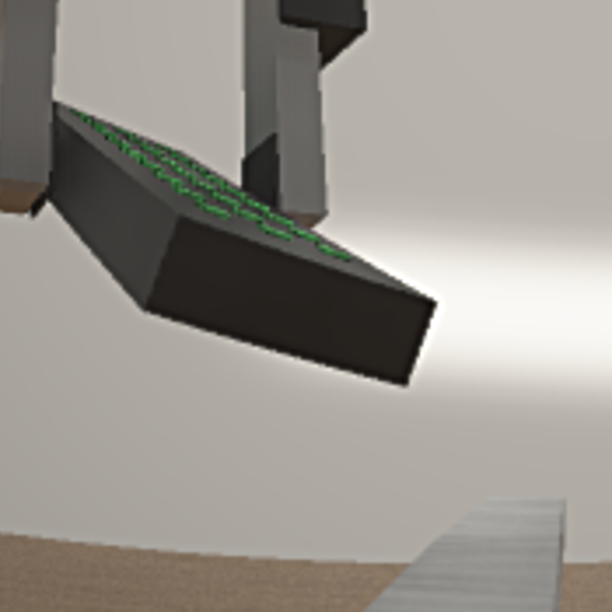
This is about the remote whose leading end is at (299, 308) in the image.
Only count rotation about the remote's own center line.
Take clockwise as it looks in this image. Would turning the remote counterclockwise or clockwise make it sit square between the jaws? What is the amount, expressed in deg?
counterclockwise, 13°
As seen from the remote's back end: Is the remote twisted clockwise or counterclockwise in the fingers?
counterclockwise
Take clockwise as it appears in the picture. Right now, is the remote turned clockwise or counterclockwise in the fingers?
clockwise
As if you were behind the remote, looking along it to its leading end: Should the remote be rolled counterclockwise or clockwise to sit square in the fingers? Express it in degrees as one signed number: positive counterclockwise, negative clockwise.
-13
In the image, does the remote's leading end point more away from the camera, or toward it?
toward
